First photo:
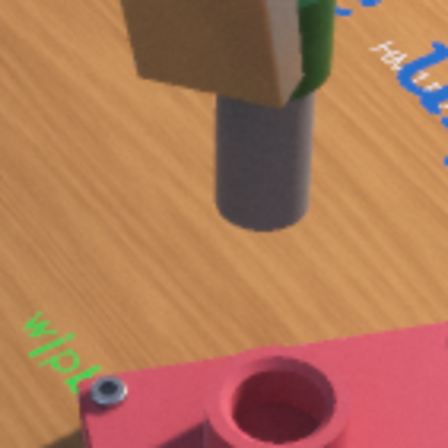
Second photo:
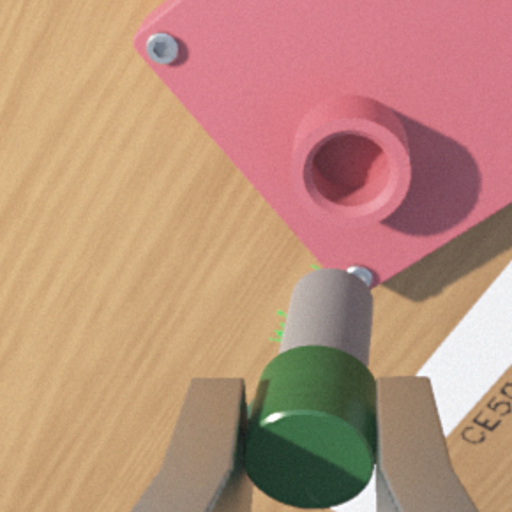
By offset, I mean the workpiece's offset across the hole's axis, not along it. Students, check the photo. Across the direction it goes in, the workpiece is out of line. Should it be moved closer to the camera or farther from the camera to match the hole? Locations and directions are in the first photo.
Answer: Closer
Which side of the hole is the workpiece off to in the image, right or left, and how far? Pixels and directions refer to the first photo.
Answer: Left, 3.3 mm
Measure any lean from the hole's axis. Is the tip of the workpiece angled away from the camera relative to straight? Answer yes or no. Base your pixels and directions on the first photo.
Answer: no
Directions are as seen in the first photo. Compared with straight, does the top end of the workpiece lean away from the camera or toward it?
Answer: away
